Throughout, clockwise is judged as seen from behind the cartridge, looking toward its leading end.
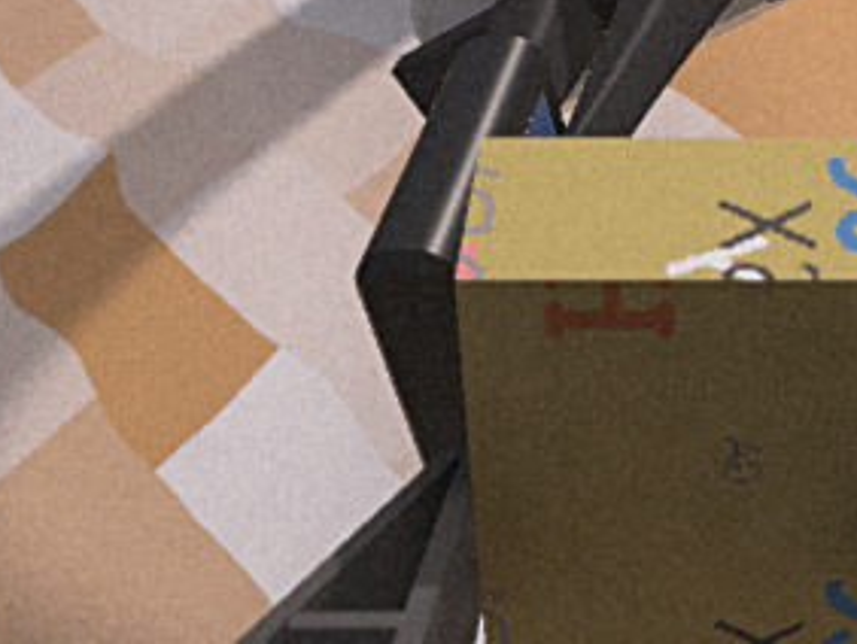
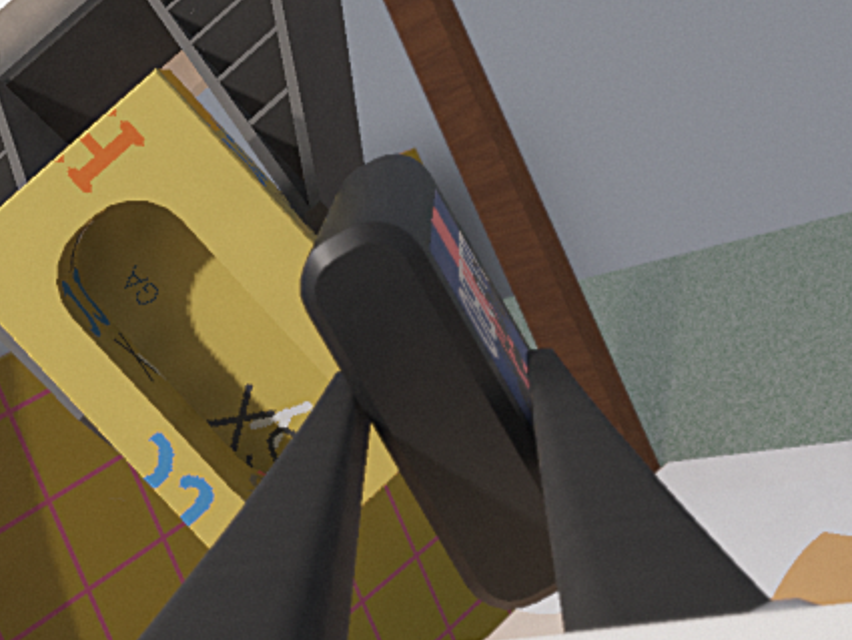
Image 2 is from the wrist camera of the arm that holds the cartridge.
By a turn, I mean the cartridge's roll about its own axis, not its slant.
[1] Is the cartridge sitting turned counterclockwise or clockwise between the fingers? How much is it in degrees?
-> Counterclockwise, 23°
